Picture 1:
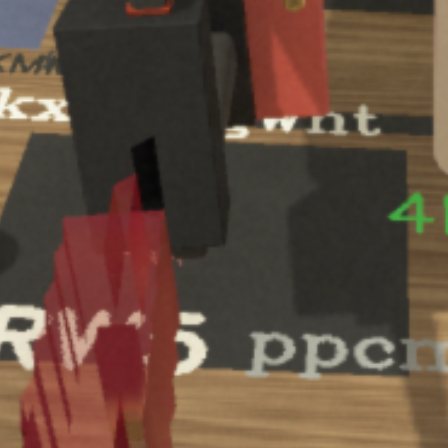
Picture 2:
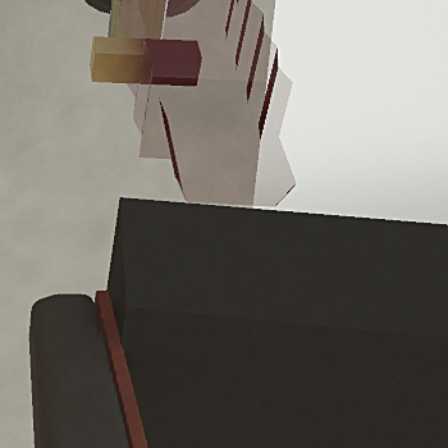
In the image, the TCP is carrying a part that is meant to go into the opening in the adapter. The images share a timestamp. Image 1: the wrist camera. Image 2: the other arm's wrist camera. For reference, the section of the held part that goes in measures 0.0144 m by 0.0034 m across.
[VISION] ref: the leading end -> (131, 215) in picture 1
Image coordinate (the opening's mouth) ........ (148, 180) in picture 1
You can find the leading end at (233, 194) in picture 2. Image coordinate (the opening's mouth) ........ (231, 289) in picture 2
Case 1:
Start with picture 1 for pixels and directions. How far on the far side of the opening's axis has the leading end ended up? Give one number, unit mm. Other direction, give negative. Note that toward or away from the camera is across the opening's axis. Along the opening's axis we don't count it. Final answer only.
-2
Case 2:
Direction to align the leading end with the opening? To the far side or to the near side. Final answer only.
Far side
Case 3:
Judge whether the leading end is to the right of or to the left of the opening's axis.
Left
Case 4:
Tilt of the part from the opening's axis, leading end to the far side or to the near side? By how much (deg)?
Near side, 1.6°
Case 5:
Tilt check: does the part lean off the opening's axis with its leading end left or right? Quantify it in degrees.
Left, 3.4°
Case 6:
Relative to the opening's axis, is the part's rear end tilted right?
Yes
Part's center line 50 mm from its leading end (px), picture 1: (102, 431)
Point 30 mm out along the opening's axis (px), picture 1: (125, 270)
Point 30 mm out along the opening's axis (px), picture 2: (201, 138)
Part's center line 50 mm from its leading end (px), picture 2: (180, 3)
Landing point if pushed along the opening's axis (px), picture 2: (256, 292)
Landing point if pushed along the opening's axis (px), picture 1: (145, 165)
